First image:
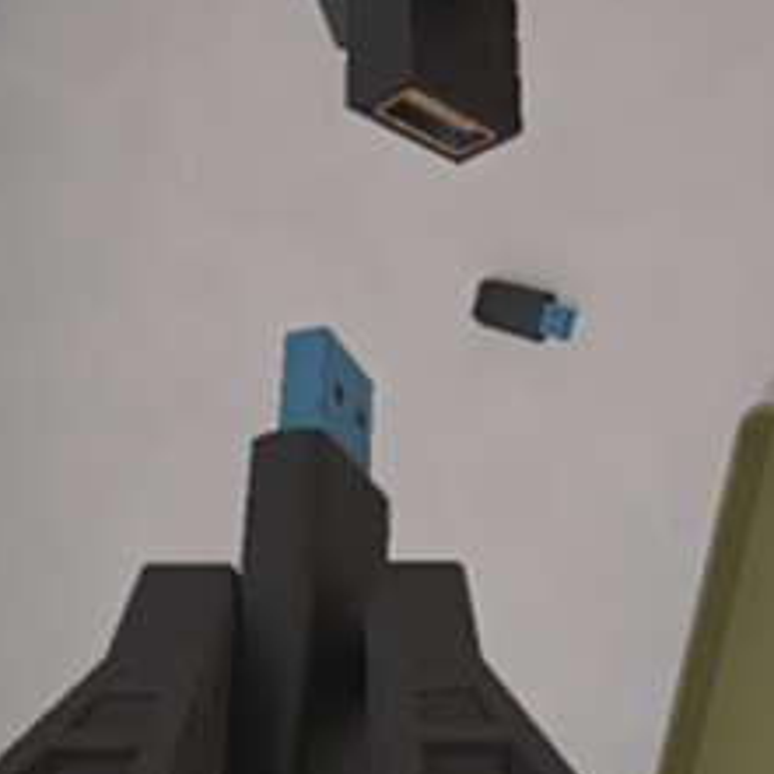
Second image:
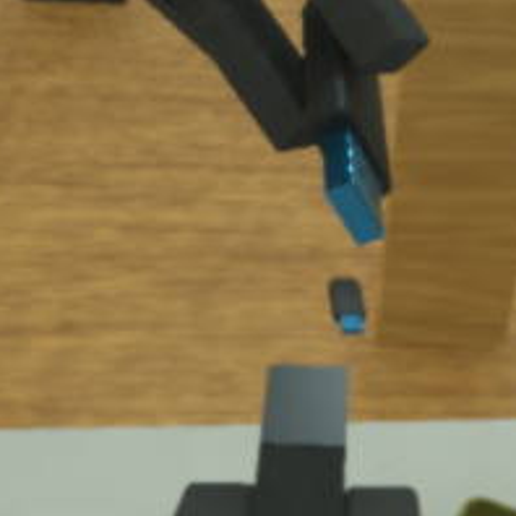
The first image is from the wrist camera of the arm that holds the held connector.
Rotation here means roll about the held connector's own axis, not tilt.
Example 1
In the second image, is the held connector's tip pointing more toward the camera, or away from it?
Toward

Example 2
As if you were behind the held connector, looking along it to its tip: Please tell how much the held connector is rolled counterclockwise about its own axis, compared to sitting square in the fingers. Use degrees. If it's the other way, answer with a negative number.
22.2

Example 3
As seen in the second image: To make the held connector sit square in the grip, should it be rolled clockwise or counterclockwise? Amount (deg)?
Counterclockwise, 22.2°

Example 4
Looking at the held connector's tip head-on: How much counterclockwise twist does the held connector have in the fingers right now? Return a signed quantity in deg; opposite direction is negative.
-22.2
